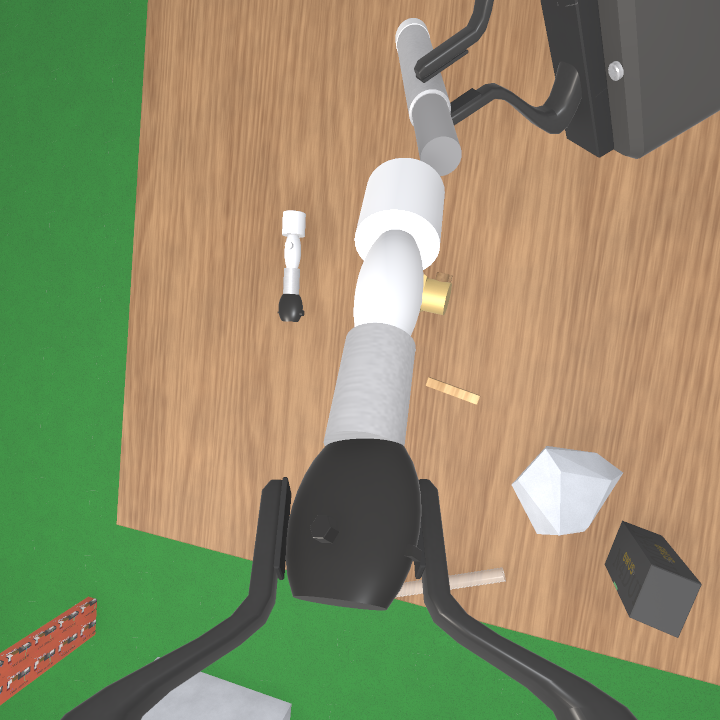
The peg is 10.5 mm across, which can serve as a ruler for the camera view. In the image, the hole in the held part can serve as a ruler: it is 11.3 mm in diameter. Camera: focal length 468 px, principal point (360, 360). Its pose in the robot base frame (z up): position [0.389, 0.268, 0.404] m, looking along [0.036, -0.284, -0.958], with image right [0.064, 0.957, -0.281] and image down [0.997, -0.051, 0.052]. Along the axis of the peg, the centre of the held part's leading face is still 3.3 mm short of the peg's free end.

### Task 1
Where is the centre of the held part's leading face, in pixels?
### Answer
(405, 192)
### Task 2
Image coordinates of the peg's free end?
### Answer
(440, 157)
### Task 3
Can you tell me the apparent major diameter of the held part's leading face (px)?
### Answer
78
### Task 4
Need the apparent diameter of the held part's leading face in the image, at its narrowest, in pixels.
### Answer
66
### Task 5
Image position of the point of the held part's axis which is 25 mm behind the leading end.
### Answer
(394, 260)
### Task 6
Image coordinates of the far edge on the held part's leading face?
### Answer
(412, 223)
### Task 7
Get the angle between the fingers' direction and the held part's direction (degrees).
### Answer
11.3
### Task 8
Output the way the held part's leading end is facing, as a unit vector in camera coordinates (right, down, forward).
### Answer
[0.16, -0.82, 0.55]
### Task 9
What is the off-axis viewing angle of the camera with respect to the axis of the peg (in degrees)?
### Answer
28.6
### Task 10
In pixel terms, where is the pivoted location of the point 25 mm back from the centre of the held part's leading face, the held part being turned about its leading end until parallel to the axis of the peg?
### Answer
(413, 252)
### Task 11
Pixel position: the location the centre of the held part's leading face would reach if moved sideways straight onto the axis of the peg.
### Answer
(442, 163)
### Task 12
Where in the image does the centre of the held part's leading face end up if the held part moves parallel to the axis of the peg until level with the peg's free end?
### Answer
(404, 186)
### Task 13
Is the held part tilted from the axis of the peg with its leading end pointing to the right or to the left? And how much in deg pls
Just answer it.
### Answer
10.8° right
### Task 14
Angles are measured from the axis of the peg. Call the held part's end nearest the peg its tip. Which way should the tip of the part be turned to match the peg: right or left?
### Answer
Left
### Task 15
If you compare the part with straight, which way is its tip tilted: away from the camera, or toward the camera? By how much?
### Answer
Toward the camera, 3.3 degrees
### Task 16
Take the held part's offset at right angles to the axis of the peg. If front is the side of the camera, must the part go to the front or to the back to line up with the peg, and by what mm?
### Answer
To the front, 5 mm.
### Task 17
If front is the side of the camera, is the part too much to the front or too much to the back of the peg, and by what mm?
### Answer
Too much to the back, 5 mm.
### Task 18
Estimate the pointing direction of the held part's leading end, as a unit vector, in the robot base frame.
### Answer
[-0.79, 0.04, -0.61]
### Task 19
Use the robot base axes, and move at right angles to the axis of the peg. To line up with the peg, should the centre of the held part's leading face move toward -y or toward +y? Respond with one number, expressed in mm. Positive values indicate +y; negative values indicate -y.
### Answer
10
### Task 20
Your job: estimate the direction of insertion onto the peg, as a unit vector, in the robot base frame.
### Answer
[-0.75, -0.15, -0.65]
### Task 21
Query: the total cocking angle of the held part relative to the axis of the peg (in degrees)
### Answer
11.3
